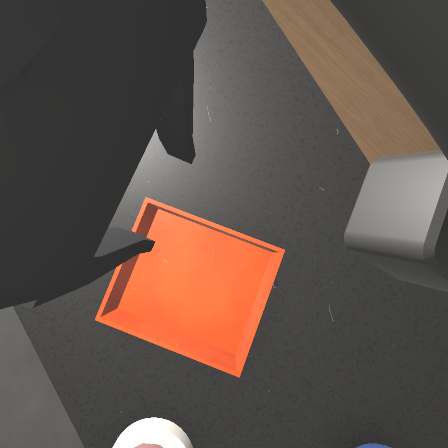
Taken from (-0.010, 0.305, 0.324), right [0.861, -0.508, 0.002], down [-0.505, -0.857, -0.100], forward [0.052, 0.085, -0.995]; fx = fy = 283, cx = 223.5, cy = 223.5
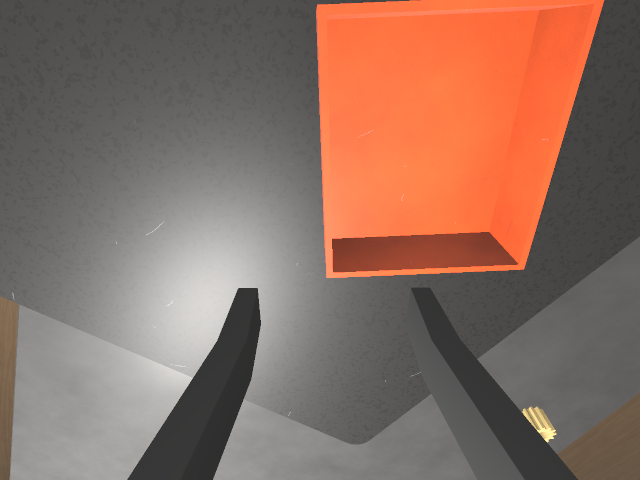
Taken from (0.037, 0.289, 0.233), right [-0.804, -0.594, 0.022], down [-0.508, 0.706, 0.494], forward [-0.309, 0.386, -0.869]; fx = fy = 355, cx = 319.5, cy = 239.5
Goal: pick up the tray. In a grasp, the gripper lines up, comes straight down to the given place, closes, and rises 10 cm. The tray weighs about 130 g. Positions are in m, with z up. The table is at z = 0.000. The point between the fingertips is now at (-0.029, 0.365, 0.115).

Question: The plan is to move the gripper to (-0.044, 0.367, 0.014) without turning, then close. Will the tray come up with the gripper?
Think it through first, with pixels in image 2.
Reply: Open fingertips: (293, 222) and (386, 222)
Their height above the table: 0.014 m
Way in: clear.
The fingers overlap it by 0.033 m from their tips.
Width at the pads: 0.005 m
Once gripped, the pads press on it head-on.
Weight: about 130 g
Center of mass: (424, 147), 0.079 m horizontally from the middle of where it's gripped
The pads can hold that.
Answer: Yes
